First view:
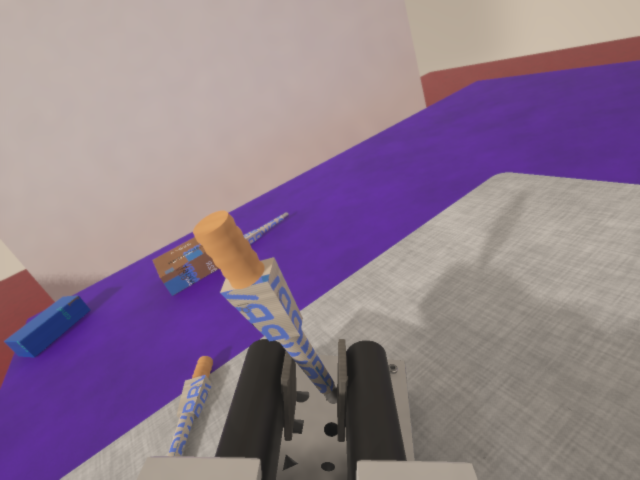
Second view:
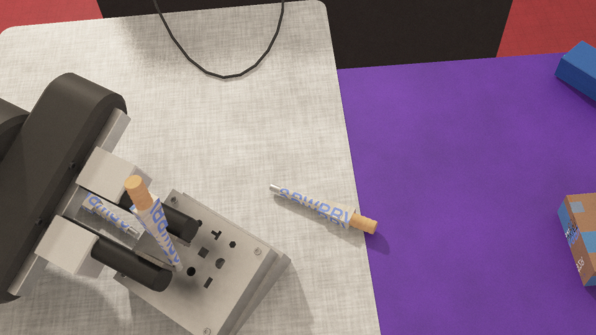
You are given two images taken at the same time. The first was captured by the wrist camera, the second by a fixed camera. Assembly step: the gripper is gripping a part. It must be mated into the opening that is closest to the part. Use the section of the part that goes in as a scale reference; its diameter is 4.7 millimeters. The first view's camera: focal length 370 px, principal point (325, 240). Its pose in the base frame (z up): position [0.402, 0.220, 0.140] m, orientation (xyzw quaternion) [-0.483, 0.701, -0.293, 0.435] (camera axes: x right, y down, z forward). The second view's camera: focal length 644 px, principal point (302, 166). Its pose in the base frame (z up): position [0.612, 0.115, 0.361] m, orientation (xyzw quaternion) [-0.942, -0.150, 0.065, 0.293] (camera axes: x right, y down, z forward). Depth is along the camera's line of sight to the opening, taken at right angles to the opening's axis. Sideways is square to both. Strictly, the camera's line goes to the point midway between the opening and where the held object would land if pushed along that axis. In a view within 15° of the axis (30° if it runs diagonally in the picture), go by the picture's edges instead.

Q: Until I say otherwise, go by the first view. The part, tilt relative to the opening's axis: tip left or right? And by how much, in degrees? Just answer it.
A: Right, 20°
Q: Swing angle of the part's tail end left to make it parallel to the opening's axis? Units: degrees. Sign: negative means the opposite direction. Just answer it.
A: -20
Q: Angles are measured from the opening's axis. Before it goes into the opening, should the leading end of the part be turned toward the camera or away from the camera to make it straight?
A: toward
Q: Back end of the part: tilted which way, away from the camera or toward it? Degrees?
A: Toward the camera, 7°
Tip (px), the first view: (334, 397)
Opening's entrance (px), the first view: (331, 429)
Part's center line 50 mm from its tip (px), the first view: (263, 297)
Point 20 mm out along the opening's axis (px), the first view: (330, 391)
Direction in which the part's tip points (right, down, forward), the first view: [0.37, 0.74, 0.57]
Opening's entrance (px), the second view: (191, 271)
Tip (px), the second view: (178, 267)
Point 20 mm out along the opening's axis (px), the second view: (177, 264)
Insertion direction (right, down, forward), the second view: [0.21, 0.33, 0.92]
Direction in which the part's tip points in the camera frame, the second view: [0.14, 0.65, 0.74]
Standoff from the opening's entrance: 17.1 mm
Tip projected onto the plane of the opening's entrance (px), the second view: (190, 273)
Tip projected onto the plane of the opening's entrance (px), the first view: (334, 428)
